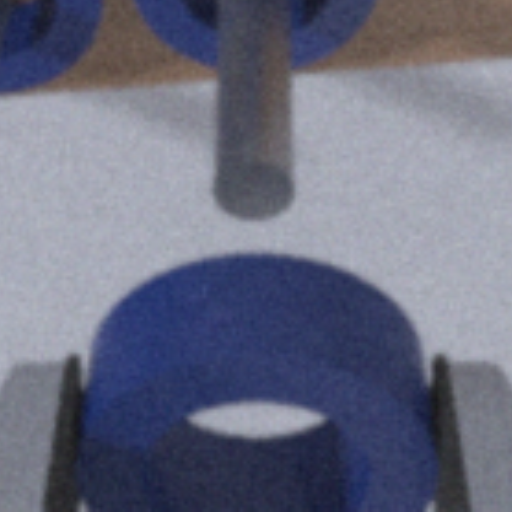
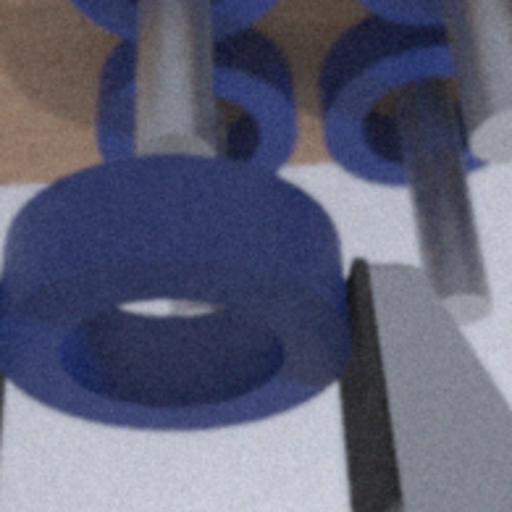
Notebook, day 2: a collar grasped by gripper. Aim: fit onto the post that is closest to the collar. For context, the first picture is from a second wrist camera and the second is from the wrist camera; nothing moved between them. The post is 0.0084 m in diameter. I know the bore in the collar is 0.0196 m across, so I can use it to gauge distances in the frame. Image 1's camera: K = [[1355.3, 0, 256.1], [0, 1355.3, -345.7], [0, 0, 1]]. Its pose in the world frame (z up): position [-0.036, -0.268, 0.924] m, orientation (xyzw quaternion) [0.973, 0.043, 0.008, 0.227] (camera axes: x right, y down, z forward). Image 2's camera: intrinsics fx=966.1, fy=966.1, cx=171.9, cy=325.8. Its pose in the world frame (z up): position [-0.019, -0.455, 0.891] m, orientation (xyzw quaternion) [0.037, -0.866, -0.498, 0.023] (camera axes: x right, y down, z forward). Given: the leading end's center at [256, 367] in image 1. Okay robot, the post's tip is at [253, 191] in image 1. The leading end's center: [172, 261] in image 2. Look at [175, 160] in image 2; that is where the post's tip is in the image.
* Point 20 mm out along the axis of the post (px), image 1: [252, 373]
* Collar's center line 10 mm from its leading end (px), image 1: [256, 475]
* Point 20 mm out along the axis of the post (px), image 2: [176, 325]
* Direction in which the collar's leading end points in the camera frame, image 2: [0.00, -0.86, 0.50]
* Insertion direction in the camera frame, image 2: [0.00, -0.86, 0.50]
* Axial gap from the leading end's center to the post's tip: 16.0 mm
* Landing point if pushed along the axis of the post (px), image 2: [171, 129]
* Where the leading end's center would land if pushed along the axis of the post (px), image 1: [257, 225]
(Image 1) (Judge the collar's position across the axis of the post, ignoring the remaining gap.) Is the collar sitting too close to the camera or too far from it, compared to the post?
Too far
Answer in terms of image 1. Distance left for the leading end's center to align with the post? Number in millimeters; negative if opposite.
0.4
